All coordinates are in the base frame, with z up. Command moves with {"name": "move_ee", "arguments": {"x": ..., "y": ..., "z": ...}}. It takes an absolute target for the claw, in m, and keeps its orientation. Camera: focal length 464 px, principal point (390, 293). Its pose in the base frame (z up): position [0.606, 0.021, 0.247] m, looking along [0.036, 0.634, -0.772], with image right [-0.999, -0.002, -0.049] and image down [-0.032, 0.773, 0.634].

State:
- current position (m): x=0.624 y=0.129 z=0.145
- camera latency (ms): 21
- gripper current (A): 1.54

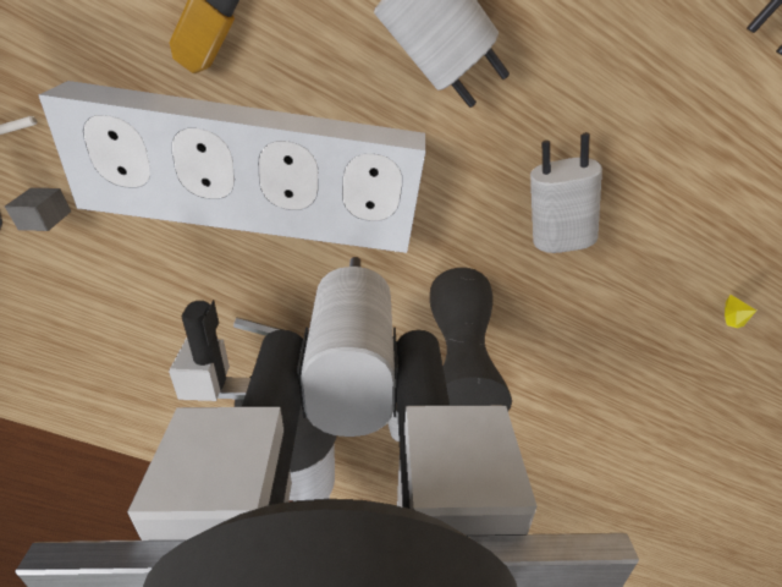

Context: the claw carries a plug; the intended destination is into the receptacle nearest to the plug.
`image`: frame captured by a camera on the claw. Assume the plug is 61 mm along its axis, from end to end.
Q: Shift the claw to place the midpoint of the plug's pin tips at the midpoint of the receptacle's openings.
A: {"name": "move_ee", "arguments": {"x": 0.624, "y": 0.129, "z": 0.065}}
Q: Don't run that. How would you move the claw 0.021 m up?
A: {"name": "move_ee", "arguments": {"x": 0.624, "y": 0.129, "z": 0.166}}
